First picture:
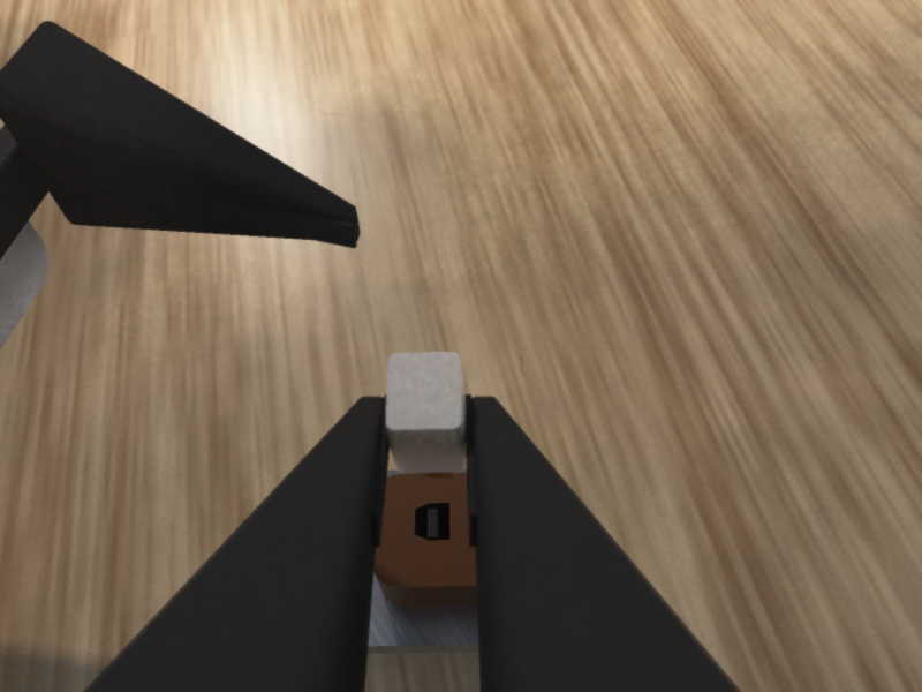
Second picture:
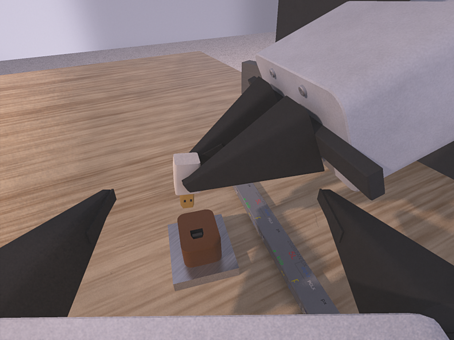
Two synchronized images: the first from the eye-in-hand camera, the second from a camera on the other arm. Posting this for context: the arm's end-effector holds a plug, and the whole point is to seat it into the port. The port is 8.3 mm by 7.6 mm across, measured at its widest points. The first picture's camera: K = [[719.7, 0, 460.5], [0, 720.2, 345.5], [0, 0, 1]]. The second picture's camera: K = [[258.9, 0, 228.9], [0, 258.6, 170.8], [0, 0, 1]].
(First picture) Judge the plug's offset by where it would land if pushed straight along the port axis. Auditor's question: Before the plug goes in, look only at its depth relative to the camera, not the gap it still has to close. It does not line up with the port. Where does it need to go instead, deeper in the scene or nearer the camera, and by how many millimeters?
Nearer the camera, 3 mm

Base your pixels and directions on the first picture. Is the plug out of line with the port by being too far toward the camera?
No

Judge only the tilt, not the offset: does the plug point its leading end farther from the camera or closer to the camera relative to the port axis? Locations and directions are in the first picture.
Farther

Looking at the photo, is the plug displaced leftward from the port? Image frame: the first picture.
No

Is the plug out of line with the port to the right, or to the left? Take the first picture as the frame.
right

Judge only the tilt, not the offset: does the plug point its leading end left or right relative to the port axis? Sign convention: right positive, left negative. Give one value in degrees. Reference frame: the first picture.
1
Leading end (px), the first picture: (434, 458)
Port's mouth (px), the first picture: (432, 521)
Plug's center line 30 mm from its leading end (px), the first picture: (424, 394)
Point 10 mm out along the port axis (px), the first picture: (429, 504)
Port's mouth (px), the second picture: (197, 233)
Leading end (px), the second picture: (187, 204)
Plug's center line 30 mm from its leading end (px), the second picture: (186, 161)
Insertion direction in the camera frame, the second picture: [0.02, 0.81, 0.59]
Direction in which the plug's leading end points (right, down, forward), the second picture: [-0.08, 0.82, 0.57]
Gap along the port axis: 25 mm
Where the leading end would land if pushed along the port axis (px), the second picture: (191, 232)
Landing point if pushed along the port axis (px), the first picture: (440, 507)
